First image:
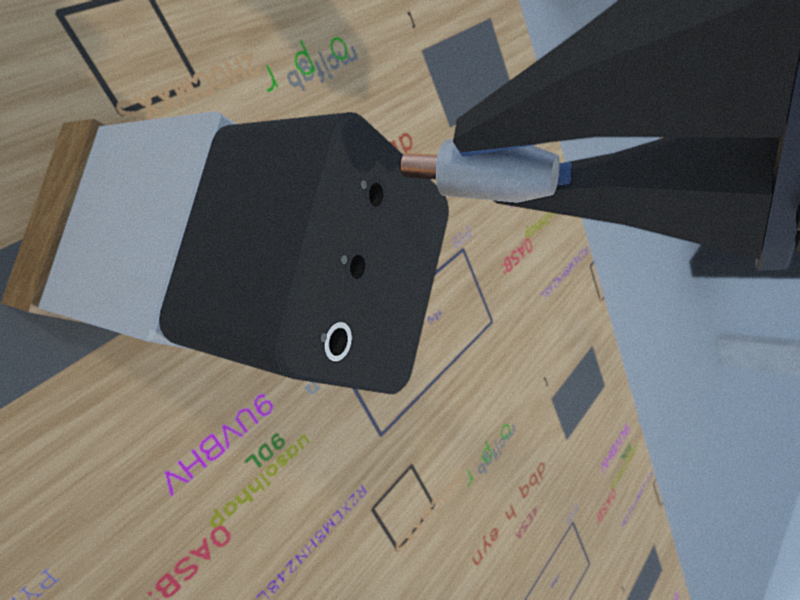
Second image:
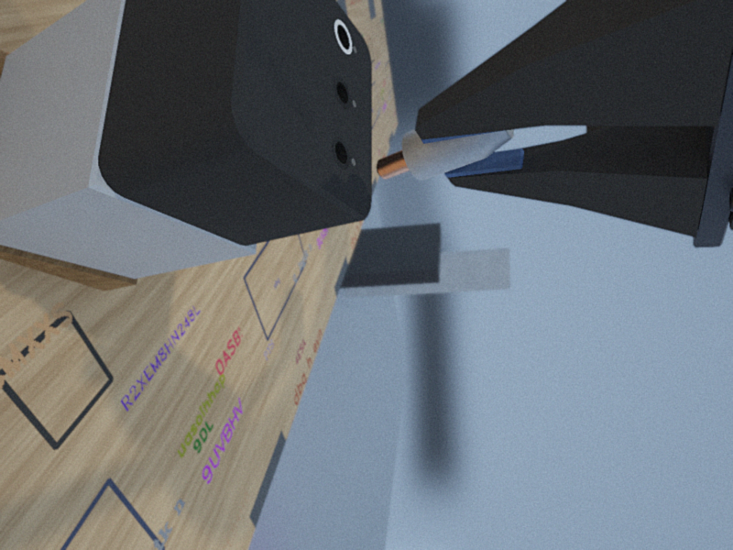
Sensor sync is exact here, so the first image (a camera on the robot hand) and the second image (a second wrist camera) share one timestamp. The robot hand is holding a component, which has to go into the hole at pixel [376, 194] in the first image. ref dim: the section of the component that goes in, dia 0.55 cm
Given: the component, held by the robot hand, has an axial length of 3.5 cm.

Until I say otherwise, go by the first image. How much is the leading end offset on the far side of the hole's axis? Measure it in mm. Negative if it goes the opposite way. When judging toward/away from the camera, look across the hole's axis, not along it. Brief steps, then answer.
The first image: leading end at (403, 165), hole at (376, 194)
The second image: leading end at (380, 170), hole at (341, 152)
Let g be the gap along the axis, d the offset away from the first image's camera, and s the offset downward in the first image
s ≈ -6.9 mm
In the first image it looks 6.3 mm out along the axis: 0.79 g + 0.61 d + 0.02 s = 6.3
In the second image it looks 8.7 mm out along the axis: 0.88 g - 0.47 d + 0.08 s = 8.7
Solving: g = 9.5 mm, d = -1.8 mm
So: -1.8

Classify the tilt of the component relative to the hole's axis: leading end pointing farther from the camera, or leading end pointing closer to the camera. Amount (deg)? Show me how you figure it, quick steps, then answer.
Leading end at (403, 165)
30 mm back along its center line: (531, 173)
If it were straight, that would be at (526, 161)
The difference has a component of 7.2 px farther from the camera
At about 1.81 px/mm, that's 7.2 / 1.81 = 4.0 mm
Its tail end leans asin(4.0 / 30) = 8° that way, so its leading end points closer to the camera
So: closer, 8°

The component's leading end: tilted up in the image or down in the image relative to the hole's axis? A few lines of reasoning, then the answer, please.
Leading end at (403, 165)
30 mm back along its center line: (531, 173)
If it were straight, that would be at (526, 161)
The difference has a component of 11.7 px down in the image
At about 5.08 px/mm, that's 11.7 / 5.08 = 2.3 mm
Its tail end leans asin(2.3 / 30) = 4° that way, so its leading end points up in the image
So: up

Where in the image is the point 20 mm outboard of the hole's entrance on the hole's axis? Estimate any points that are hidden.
(445, 195)

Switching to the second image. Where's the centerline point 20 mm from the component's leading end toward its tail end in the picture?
(447, 144)

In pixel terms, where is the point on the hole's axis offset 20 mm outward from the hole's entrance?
(408, 132)

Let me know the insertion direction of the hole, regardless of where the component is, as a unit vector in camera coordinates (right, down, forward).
[-0.87, 0.13, 0.47]

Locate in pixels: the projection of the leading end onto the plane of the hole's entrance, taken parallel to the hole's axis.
(349, 178)

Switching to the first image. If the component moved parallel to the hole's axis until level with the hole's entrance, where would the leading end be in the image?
(370, 165)
